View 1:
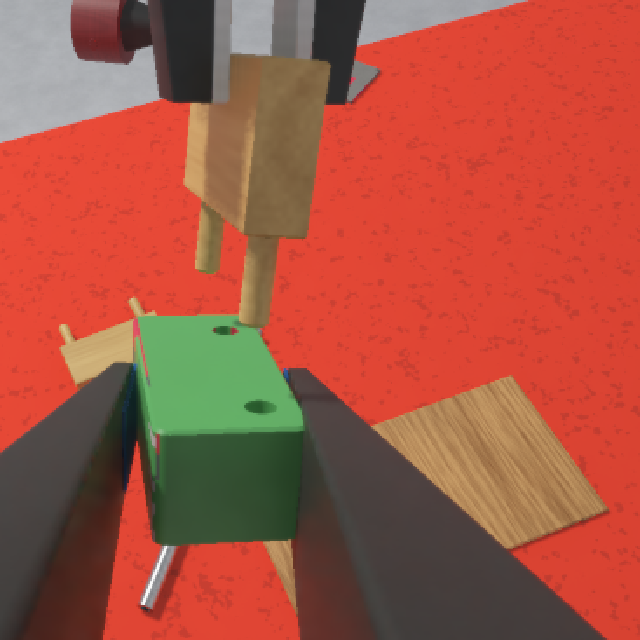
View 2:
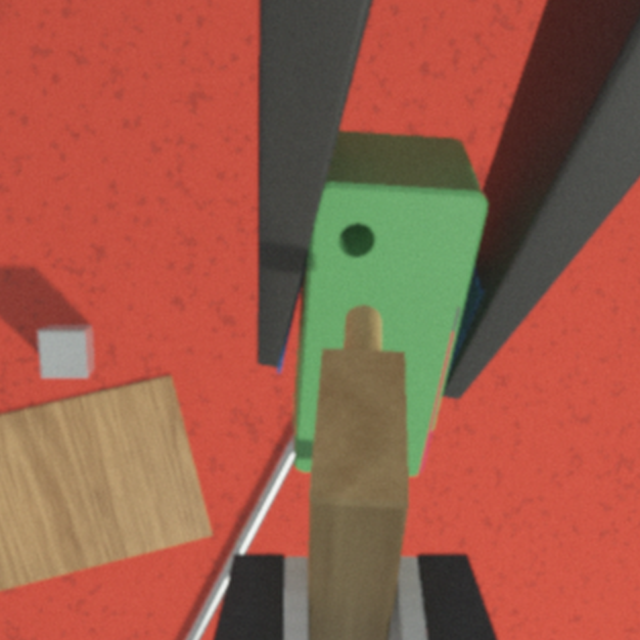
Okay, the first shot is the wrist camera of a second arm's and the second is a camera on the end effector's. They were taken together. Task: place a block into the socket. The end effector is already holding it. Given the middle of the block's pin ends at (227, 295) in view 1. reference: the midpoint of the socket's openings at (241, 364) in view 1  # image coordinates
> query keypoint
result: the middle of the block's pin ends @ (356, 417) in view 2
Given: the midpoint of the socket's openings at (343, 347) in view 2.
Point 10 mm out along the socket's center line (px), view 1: (243, 305)
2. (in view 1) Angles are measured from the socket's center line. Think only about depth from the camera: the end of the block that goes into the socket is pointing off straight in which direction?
Toward the camera
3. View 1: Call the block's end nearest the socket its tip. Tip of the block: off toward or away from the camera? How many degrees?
Toward, 3°
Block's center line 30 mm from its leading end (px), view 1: (248, 100)
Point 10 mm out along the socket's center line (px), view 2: (346, 388)
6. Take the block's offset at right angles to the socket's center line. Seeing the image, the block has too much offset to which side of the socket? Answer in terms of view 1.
The left
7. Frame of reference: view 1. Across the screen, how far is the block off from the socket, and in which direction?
2.6 mm to the left
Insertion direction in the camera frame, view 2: [0.00, -0.70, 0.71]
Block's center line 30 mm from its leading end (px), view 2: (349, 590)
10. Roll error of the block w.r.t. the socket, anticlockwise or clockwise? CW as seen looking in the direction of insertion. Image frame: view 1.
Anticlockwise
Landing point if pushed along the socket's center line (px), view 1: (225, 354)
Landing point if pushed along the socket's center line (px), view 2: (353, 373)
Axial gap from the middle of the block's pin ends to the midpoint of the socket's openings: 10.3 mm
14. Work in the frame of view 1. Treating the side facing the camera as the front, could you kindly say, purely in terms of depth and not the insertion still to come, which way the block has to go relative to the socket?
Toward the front
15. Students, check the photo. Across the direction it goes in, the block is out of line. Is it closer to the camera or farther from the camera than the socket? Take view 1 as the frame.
Farther
